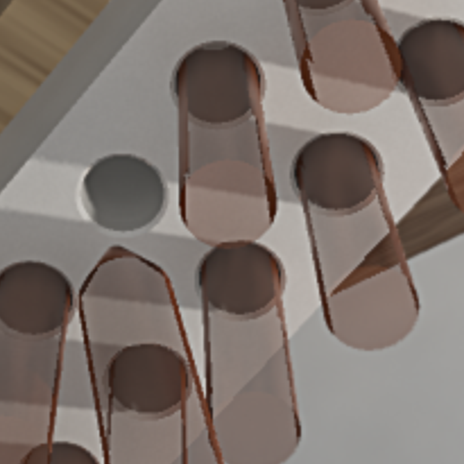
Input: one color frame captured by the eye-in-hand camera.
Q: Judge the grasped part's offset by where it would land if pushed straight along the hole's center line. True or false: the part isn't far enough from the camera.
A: True

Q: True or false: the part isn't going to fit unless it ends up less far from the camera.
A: False

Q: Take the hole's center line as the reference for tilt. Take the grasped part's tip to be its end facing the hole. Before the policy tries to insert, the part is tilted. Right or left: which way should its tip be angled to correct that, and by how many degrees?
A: Right, 9 degrees
